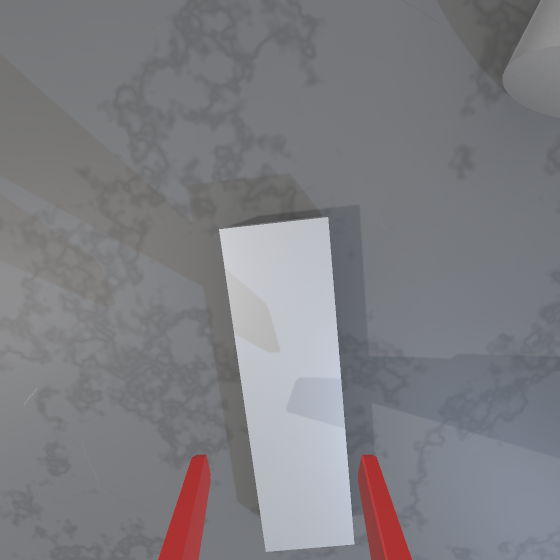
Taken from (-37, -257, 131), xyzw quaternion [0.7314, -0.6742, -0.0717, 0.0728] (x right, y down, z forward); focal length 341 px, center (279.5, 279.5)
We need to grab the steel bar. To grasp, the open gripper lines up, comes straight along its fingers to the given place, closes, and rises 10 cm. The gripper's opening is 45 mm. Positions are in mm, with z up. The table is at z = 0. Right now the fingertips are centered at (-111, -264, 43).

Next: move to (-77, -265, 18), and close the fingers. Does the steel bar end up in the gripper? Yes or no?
No
